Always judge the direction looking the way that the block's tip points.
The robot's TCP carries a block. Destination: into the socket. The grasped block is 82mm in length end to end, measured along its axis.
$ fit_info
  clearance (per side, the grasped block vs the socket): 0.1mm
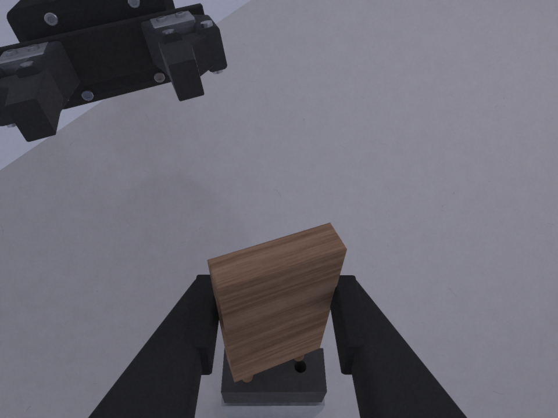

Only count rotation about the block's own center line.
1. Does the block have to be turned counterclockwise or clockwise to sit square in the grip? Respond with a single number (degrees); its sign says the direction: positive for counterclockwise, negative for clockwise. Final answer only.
-21
